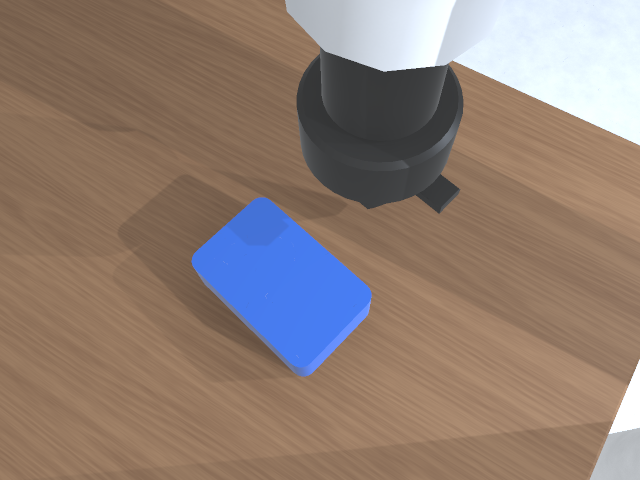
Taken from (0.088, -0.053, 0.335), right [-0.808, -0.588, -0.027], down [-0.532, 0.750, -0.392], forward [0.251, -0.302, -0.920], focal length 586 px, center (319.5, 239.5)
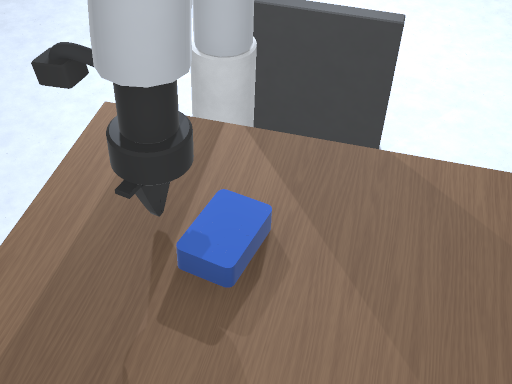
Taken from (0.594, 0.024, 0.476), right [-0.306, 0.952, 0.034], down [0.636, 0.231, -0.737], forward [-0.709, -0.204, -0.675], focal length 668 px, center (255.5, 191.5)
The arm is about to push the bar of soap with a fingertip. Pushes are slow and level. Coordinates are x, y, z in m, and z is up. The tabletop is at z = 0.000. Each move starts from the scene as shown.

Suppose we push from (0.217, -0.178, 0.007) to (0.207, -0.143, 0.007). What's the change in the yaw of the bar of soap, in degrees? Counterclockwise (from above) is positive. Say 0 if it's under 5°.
13

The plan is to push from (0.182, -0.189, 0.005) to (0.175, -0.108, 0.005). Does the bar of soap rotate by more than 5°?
No

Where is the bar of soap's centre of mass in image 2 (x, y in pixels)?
(225, 236)

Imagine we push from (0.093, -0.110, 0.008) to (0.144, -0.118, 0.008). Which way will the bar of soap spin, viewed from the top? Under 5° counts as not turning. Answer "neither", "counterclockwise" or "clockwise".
neither

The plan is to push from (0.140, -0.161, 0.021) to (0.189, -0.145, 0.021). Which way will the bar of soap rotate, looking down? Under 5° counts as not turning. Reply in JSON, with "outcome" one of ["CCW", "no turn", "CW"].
{"outcome": "CCW"}

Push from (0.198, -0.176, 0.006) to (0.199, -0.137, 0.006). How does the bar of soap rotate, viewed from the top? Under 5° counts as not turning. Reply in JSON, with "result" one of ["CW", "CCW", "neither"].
{"result": "CCW"}

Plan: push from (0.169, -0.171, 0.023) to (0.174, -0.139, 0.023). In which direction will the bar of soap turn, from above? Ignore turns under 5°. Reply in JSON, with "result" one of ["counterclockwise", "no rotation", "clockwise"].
{"result": "no rotation"}

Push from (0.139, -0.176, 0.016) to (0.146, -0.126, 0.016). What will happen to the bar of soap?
It slides, and turns clockwise by about 20° (seen from above).

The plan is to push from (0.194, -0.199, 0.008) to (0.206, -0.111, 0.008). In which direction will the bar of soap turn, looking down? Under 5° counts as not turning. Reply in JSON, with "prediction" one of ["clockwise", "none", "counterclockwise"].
{"prediction": "counterclockwise"}

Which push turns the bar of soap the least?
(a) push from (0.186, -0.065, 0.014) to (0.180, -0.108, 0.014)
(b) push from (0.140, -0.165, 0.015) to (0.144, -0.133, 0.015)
(a)
